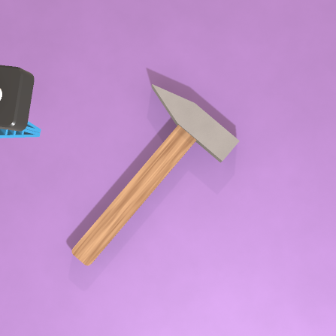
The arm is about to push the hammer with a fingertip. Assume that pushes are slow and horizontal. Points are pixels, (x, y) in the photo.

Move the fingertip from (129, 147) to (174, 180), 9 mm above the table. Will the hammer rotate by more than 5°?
Yes.

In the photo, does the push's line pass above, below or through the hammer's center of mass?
Below it

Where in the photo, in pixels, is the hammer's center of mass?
(192, 132)
